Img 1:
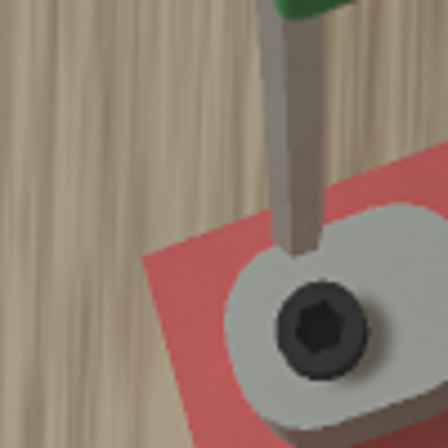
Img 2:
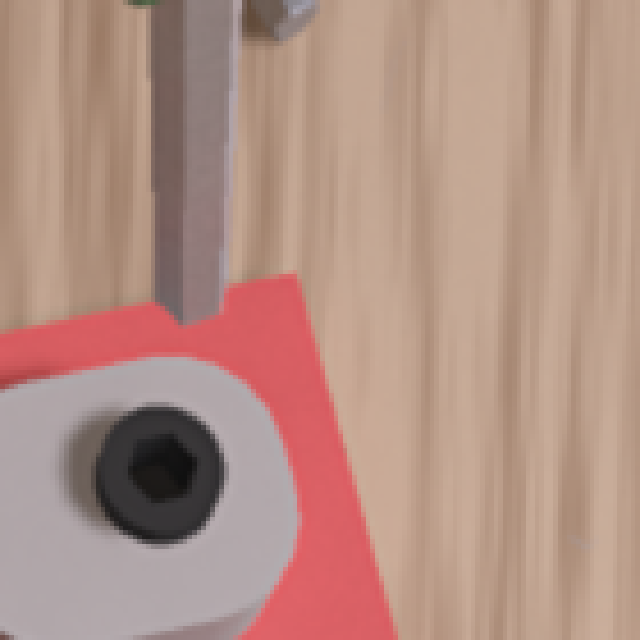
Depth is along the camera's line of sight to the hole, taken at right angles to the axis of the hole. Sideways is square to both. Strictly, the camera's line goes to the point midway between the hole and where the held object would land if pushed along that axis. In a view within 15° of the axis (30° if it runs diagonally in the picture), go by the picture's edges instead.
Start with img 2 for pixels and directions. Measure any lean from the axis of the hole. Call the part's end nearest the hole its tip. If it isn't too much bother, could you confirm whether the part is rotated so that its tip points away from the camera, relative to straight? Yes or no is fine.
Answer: Yes

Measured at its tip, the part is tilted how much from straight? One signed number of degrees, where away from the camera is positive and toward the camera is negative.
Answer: +6°

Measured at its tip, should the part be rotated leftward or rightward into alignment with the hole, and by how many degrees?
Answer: Leftward, 9°

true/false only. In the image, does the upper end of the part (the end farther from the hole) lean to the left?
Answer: true

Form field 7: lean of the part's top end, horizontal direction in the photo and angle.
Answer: Left, 9°

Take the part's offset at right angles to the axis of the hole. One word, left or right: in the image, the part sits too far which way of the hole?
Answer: left

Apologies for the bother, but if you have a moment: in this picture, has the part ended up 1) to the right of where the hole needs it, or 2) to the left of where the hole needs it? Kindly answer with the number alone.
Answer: 2
